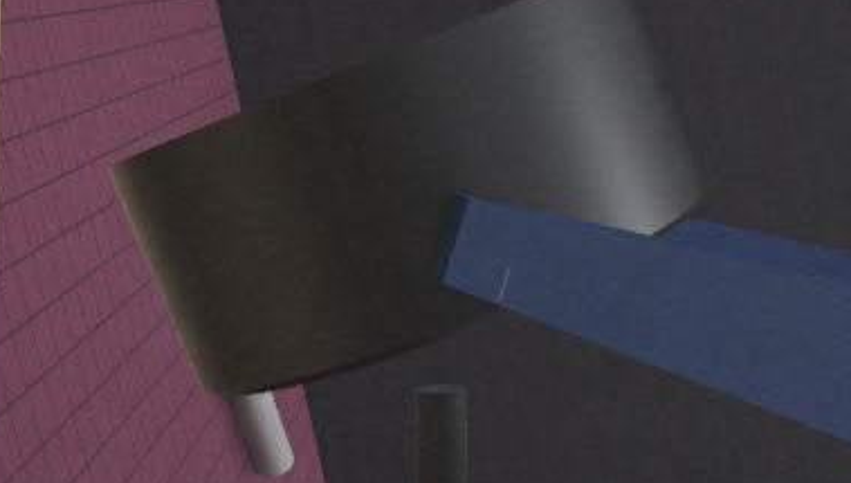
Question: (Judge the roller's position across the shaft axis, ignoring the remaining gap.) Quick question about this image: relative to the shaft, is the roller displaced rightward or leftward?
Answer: It's displaced rightward.
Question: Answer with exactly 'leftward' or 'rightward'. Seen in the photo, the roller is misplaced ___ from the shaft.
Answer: rightward
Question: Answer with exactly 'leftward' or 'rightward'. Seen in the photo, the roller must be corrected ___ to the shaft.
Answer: leftward
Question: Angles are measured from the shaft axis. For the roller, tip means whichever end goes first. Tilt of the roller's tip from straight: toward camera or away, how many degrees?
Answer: Away, 2°
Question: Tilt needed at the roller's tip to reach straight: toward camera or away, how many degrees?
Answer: Toward, 2°
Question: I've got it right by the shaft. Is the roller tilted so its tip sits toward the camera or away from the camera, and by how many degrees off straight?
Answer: Tip away from the camera, 2°
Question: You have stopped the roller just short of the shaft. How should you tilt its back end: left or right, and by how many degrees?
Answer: Right, 20°
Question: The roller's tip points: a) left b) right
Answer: b
